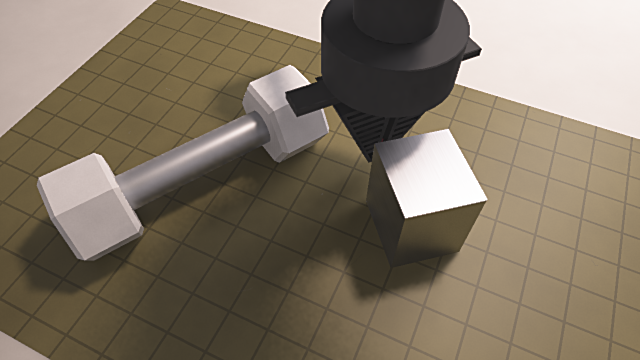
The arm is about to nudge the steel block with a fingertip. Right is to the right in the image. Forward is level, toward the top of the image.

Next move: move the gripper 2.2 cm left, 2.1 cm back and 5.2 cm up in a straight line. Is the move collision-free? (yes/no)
yes
